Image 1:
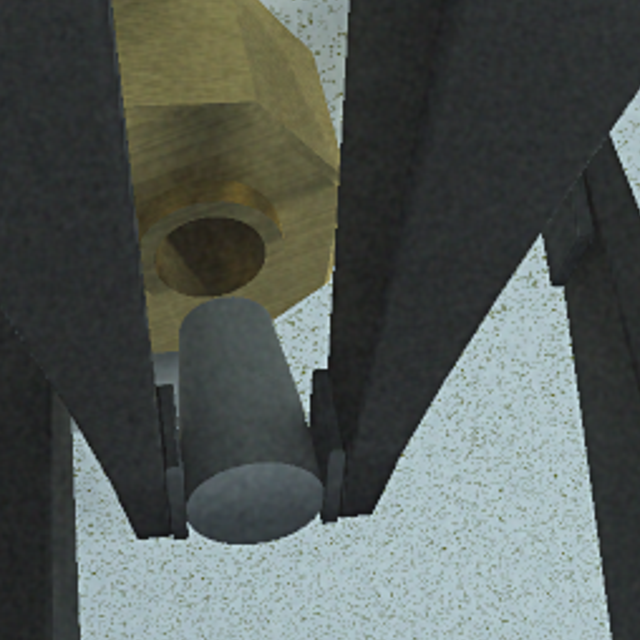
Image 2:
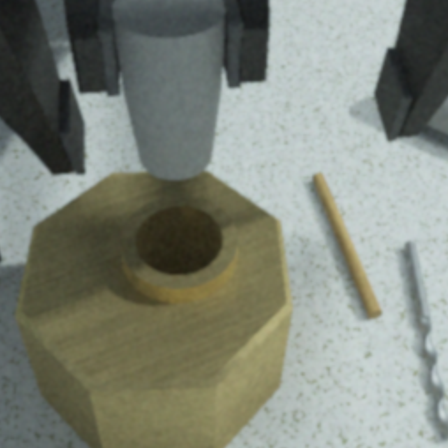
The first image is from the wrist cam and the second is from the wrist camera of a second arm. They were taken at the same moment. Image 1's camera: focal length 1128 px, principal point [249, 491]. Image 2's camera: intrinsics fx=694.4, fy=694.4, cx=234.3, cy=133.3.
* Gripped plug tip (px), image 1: [226, 331]
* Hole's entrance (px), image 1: [210, 258]
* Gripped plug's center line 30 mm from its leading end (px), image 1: [251, 480]
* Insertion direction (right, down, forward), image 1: [-0.14, -0.83, 0.53]
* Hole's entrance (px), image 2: [179, 239]
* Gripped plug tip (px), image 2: [175, 154]
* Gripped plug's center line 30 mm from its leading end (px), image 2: [170, 29]
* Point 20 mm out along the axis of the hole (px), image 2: [177, 177]
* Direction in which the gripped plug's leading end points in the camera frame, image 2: [-0.02, 0.77, 0.64]
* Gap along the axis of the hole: 21.3 mm
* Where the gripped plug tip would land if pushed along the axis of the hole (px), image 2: [178, 220]
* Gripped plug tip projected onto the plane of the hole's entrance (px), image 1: [209, 236]

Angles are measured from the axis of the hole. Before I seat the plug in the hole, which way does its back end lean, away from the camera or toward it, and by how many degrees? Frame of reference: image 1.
Toward the camera, by 3 degrees.

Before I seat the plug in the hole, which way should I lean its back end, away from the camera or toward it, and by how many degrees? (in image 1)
Away from the camera, by 3 degrees.

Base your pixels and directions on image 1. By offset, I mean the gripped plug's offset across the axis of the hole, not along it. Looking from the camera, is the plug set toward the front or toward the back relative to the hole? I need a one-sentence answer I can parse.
It is set toward the front.

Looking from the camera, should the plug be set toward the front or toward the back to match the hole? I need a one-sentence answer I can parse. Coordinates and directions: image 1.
It should be set toward the back.

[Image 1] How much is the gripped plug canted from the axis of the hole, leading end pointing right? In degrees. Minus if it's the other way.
0

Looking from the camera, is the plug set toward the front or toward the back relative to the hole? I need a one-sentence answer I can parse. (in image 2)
It is set toward the back.

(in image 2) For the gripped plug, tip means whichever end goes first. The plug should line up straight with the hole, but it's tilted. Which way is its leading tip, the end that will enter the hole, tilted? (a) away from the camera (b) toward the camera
b

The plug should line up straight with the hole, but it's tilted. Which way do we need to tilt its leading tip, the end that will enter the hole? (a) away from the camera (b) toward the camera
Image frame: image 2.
a
